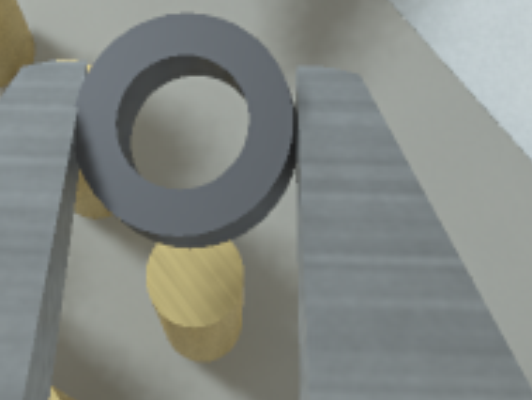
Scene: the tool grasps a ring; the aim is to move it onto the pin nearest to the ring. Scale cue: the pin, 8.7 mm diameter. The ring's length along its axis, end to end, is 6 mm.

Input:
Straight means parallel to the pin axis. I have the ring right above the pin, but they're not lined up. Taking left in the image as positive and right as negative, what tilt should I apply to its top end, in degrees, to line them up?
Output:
-7°
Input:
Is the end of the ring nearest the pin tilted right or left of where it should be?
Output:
right
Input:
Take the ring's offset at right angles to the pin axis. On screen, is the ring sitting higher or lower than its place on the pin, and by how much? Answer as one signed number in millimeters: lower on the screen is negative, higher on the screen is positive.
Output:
+6.5 mm
